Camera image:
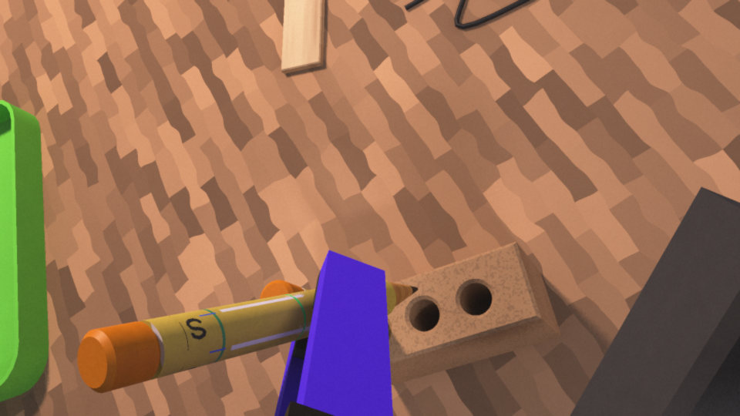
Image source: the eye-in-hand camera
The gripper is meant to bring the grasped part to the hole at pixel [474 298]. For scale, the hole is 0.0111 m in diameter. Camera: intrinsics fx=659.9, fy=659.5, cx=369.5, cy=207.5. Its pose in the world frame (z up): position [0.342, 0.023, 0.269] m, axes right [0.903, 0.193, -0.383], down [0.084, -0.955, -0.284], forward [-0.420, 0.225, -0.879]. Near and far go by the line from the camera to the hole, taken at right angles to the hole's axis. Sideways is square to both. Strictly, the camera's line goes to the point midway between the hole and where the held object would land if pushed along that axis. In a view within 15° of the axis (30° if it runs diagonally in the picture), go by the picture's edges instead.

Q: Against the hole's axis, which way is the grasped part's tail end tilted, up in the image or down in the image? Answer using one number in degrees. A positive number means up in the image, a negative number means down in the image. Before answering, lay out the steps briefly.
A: Leading end at (416, 288)
50 mm back along its center line: (300, 315)
If it were straight, that would be at (342, 248)
The difference has a component of 80.6 px down in the image
At about 4.57 px/mm, that's 80.6 / 4.57 = 17.6 mm
Its tail end leans asin(17.6 / 50) = 21° that way, so its leading end points up in the image
So: -21
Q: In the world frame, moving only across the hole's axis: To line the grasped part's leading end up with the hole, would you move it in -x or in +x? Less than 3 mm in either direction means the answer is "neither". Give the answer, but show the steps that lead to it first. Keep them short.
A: Move down in the image ≈ -6.8 mm, along [-0.38, -0.93, 0.00]
Move away from the camera ≈ -4.2 mm, along [-0.93, 0.38, 0.00]
x: -6.8 × -0.38 + -4.2 × -0.93 = 6.5 mm
So: +x
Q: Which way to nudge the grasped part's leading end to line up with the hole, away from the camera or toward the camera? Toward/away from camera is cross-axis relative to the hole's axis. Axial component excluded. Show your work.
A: Leading end at (416, 288), hole at (474, 298)
Gap along the axis ≈ 39.4 mm
Pushed straight in, it lands at (454, 309)
Its miss has a component of 12.3 px away from the camera
Scale that way ≈ 2.9 px/mm
Offset = 12.3 / 2.9 = 4.2 mm
So: toward
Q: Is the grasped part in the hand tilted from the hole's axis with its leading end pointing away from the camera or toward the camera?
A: toward
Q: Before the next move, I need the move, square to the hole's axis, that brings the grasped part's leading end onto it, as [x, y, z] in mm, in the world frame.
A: [6.5, 4.7, 0.0]
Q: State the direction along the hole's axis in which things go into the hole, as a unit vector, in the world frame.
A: [0.00, 0.00, -1.00]
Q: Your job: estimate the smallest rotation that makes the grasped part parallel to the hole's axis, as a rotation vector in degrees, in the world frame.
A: [-18, 10, 0]
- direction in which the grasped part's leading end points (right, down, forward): [0.57, -0.02, 0.82]
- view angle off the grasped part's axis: 32°
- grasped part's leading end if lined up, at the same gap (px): (440, 275)
